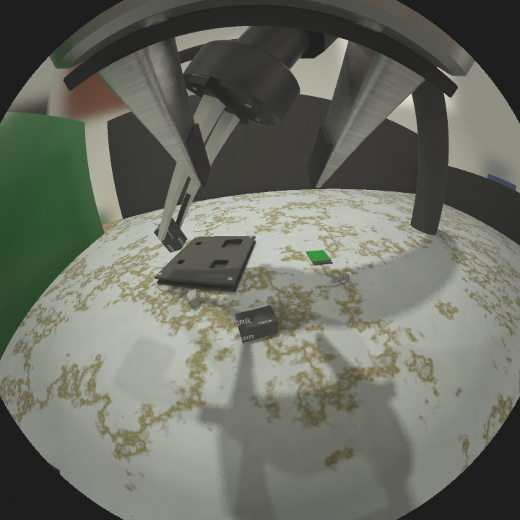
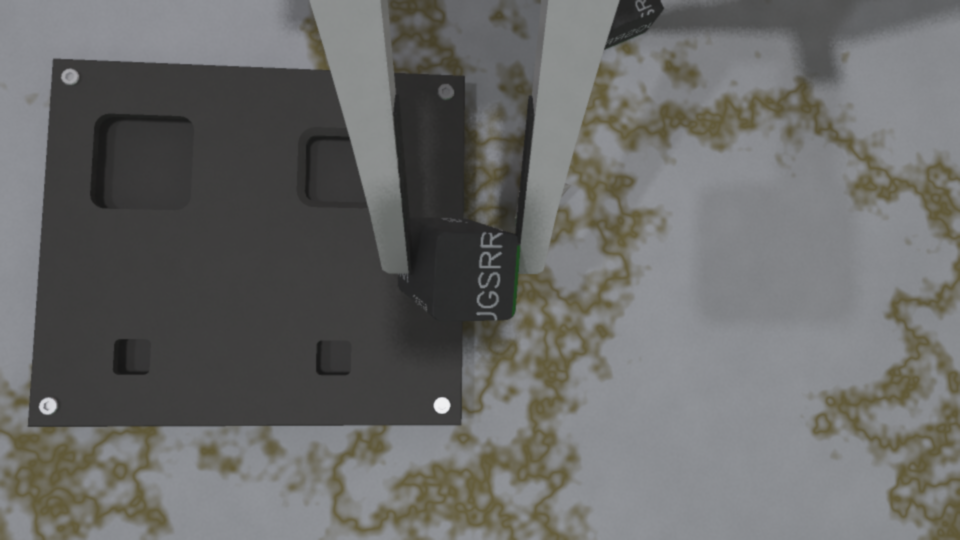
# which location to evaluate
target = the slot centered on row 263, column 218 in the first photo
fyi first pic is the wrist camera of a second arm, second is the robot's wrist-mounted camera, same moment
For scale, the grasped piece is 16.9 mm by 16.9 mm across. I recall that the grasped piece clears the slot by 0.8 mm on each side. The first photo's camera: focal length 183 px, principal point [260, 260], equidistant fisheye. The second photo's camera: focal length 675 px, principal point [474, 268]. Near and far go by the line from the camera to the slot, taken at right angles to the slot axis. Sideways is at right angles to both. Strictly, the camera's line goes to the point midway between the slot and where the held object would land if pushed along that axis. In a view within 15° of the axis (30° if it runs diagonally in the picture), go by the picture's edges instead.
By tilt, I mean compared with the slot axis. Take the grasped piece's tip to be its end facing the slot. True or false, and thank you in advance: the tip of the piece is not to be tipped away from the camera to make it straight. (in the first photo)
True
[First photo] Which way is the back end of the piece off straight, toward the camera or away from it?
Toward the camera, by 5°.
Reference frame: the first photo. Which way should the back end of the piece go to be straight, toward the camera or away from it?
Away from the camera, by 5°.
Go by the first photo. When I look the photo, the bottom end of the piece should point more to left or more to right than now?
left
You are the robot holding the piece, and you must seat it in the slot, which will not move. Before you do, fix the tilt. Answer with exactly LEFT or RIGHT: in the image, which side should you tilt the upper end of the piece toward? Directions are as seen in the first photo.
RIGHT
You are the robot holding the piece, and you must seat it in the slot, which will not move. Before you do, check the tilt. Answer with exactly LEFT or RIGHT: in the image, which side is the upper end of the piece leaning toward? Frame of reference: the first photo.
LEFT
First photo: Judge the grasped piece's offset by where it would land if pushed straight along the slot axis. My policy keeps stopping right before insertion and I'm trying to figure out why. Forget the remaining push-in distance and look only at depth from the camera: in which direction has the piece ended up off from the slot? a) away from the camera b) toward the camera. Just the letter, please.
b
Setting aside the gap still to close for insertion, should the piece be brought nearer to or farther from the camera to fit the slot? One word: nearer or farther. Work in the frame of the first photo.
farther
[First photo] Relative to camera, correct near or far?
Far
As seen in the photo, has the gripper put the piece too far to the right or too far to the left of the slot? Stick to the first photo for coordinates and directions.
It has put it too far to the left.
